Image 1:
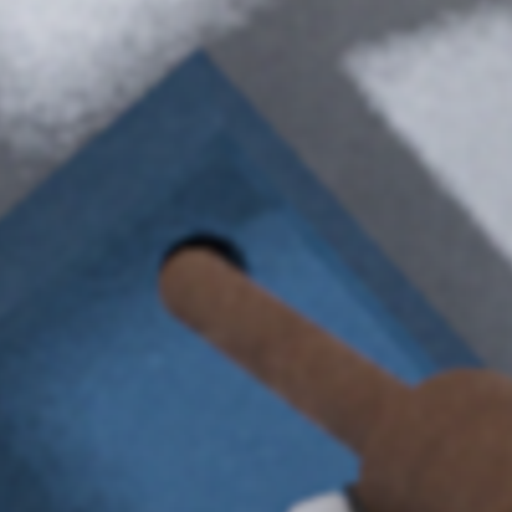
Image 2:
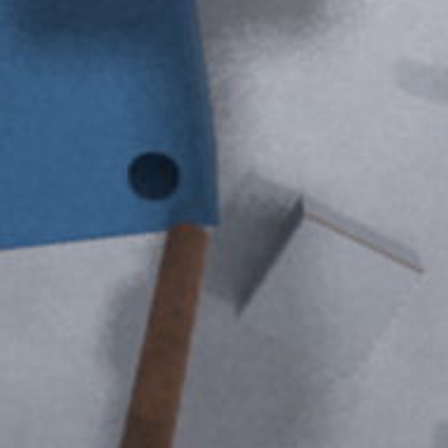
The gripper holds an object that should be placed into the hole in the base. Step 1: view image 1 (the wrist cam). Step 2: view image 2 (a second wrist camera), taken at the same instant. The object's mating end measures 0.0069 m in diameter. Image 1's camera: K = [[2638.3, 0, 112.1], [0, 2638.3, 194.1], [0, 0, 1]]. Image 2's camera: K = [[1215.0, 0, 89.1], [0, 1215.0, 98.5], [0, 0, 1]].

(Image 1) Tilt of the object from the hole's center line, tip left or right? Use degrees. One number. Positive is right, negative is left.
-17

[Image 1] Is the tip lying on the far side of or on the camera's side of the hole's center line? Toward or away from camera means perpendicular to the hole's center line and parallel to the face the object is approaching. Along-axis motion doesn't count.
Camera's side

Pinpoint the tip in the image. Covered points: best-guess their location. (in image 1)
[193, 285]

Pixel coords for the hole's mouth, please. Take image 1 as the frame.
[204, 277]

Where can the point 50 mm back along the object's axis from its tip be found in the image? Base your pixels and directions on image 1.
[418, 446]

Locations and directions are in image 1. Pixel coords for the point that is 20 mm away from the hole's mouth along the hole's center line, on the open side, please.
[216, 339]

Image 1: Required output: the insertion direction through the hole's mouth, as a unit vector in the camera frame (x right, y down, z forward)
[-0.03, -0.26, 0.97]

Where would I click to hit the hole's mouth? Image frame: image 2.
[153, 176]

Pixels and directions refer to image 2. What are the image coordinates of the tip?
[187, 238]

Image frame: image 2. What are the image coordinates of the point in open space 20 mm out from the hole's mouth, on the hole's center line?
[149, 226]

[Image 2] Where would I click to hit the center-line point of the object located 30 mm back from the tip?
[159, 381]

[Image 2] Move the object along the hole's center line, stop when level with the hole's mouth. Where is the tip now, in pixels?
[188, 183]

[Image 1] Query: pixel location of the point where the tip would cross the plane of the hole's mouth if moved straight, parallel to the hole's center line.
[181, 222]

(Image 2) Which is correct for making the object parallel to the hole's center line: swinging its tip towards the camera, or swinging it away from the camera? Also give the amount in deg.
Away, 16°

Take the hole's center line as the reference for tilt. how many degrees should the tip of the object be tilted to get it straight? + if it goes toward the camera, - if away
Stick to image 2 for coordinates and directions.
-16°

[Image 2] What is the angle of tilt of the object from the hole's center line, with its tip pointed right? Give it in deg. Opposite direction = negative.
6
